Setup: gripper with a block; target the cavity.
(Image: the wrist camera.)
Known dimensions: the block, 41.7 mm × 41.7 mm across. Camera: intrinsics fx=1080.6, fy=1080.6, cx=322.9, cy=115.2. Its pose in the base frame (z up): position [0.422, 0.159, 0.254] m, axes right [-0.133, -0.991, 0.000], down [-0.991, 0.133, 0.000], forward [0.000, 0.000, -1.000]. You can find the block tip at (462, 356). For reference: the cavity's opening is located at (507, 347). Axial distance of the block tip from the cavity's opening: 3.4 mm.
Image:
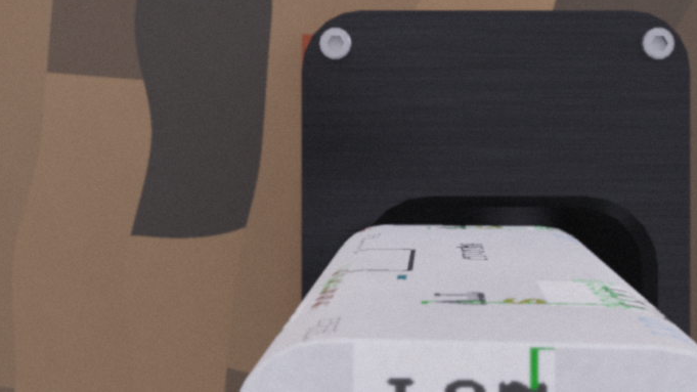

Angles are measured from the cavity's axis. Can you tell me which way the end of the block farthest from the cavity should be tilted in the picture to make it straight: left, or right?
Right

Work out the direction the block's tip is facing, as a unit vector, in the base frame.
[-0.01, -0.10, -0.99]

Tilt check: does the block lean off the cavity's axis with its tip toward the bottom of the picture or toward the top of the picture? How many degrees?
0 degrees

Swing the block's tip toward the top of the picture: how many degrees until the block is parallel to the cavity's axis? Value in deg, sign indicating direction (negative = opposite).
0

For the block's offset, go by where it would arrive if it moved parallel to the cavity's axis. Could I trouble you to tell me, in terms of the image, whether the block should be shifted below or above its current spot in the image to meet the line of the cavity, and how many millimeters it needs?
Above, 0.8 mm

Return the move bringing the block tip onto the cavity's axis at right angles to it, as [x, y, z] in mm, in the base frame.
[-0.2, -7.8, 0.0]

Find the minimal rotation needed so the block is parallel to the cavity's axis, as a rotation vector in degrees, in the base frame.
[6, -1, 0]

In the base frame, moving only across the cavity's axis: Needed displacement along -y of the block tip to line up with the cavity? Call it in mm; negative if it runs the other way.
7.8

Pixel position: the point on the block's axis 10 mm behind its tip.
(464, 371)

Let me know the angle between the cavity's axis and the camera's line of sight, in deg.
15

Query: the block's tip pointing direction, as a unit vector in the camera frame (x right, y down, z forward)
[0.10, 0.00, 0.99]

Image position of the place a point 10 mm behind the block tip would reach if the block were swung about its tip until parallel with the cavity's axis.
(471, 371)

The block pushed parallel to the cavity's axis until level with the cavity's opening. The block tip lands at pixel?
(459, 351)

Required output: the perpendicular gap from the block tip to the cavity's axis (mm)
7.8

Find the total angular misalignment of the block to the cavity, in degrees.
6
